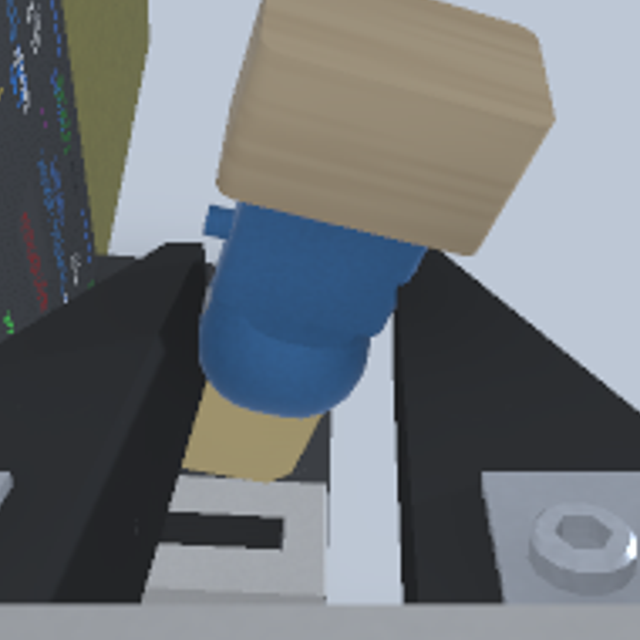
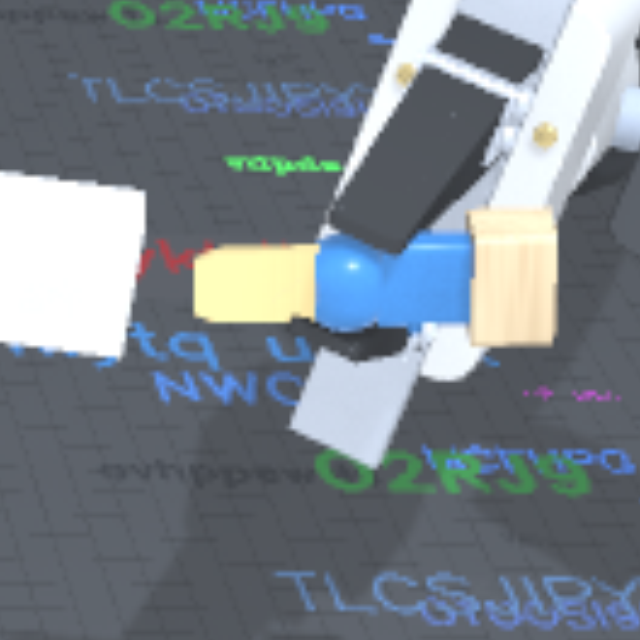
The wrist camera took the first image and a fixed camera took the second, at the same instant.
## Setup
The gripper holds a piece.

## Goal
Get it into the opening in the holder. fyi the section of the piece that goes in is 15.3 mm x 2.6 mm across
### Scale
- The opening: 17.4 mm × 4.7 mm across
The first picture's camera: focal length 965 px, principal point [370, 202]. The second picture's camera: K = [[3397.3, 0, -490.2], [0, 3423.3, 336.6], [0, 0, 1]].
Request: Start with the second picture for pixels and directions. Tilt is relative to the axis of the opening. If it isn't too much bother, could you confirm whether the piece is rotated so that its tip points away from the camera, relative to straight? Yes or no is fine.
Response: Yes
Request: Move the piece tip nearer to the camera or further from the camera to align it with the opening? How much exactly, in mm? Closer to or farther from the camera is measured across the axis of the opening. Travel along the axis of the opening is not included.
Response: Further, 2 mm
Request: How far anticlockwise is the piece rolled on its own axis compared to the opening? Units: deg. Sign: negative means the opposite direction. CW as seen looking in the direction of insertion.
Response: -1.7
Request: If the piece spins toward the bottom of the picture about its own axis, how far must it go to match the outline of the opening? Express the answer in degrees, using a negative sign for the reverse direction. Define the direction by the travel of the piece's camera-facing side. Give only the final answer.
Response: 1.7
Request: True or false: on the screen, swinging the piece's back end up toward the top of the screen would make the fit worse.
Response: True
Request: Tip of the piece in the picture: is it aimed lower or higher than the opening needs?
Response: lower
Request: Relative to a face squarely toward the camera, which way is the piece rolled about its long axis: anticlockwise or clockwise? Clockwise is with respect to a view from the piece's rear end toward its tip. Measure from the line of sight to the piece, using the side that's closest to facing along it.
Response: Anticlockwise
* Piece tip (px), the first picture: [225, 468]
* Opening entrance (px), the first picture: [218, 530]
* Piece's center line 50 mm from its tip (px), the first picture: [345, 191]
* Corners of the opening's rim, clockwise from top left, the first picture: [153, 510], [284, 517], [283, 550], [148, 543]
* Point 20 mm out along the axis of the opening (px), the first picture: [226, 442]
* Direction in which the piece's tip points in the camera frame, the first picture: [-0.32, 0.69, 0.65]
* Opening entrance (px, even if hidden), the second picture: [133, 274]
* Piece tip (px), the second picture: [193, 286]
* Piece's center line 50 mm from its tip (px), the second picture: [456, 278]
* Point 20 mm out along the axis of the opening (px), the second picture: [235, 288]
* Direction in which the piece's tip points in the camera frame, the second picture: [-0.99, 0.03, 0.16]
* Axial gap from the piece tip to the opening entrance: 12 mm
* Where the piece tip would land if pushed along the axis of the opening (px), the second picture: [133, 278]
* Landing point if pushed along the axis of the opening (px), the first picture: [220, 517]
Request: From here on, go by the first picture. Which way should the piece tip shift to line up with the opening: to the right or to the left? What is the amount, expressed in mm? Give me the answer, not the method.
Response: 0 mm
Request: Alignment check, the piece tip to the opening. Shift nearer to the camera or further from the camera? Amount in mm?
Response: Nearer, 2 mm
